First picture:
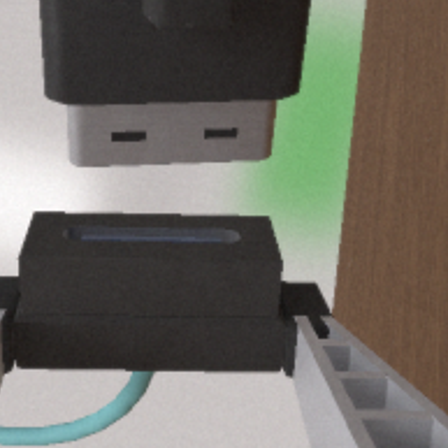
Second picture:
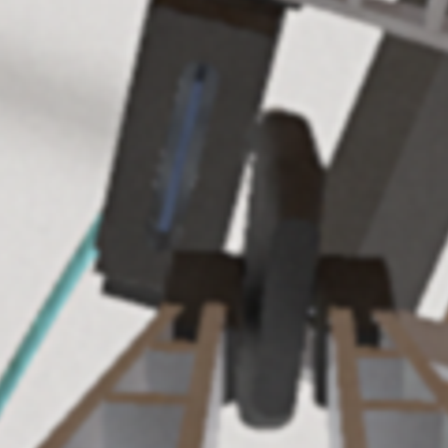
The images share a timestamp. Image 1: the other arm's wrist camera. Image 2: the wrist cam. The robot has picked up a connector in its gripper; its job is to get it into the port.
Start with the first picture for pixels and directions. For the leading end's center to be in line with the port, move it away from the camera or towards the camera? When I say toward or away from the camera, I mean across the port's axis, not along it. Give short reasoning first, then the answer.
The first picture: leading end at [171, 157], port at [151, 234]
The second picture: leading end at [265, 211], port at [180, 159]
Let g be the gap along the axis, d the offset away from the first picture's camera, and s the offset to the right in the first picture
s ≈ 3.1 mm
In the first picture it looks 12.4 mm out along the axis: 0.9 g + 0.44 d - 0.01 s = 12.4
In the second picture it looks 13.9 mm across the axis (right is positive): -1.0 d - 0.01 s = 13.9
Solving: g = 20.6 mm, d = -13.9 mm
Answer: Away

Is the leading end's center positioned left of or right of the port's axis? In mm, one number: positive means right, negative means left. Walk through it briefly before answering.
Leading end at [171, 157], port at [151, 234]
Gap along the axis ≈ 20.7 mm
Pushed straight in, it lands at [168, 270]
Its miss has a component of 17.3 px right
Scale that way ≈ 5.55 px/mm
Offset = 17.3 / 5.55 = 3.1 mm
Answer: 3.1

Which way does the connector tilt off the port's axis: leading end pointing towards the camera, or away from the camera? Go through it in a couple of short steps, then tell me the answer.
If it were straight, the connector would be seen about 69° from end-on
It's seen about 64° from end-on
Its rear end leans 69 - 64 = 5° towards the camera, so its leading end points away from the camera
Answer: Away

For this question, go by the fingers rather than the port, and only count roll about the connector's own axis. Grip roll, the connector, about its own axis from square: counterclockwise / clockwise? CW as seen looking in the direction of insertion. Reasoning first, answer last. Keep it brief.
Across its leading end, its midline runs from [70, 161] to [268, 153]
Square in the fingers, that would run from [71, 164] to [266, 150]
So it's rolled about 5° clockwise
Answer: Clockwise

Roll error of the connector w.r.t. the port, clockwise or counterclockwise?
Counterclockwise

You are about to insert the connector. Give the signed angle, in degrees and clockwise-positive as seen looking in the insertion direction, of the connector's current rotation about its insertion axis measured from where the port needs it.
-8°

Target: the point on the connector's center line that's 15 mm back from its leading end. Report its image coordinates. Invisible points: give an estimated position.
[174, 66]

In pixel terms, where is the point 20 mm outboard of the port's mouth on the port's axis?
[153, 132]

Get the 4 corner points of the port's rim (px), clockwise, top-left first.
[66, 226], [237, 229], [239, 243], [62, 239]

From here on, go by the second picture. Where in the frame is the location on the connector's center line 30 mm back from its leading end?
[281, 306]

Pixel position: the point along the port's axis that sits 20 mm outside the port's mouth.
[167, 205]

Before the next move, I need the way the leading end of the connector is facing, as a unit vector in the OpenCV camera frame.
[-0.12, -0.40, 0.91]

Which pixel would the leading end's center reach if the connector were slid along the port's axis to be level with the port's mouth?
[269, 163]
